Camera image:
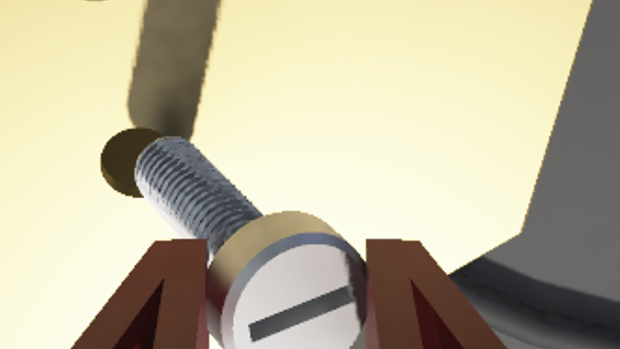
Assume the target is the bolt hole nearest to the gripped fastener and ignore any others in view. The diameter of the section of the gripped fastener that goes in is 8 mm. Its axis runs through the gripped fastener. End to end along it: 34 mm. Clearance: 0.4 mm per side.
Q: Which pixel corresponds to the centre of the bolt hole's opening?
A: (138, 162)

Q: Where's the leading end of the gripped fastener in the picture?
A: (166, 167)

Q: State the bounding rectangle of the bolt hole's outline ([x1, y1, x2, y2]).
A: [99, 127, 177, 197]

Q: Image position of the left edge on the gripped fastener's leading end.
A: (133, 172)

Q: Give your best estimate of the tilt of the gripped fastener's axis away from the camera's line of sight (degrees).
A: 32°

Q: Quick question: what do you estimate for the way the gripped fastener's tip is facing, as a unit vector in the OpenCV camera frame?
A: [-0.37, -0.27, 0.89]

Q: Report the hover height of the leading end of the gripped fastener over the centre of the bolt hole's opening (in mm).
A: 4.0 mm

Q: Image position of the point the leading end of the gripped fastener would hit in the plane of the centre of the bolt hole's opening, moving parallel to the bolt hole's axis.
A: (166, 152)

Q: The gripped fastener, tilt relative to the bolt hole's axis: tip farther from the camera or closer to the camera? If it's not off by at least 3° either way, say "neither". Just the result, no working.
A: neither

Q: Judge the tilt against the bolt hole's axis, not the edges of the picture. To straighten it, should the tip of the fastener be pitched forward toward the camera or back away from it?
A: The tip should be pitched forward toward the camera.

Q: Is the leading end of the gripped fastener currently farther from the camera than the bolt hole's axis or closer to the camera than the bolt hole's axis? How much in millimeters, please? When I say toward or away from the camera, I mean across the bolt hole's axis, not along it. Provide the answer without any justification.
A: Closer, 1.3 mm

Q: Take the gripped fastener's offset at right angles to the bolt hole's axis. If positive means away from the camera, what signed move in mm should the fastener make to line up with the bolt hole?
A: +1.3 mm

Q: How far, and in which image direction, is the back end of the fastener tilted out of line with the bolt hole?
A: 21° to the right
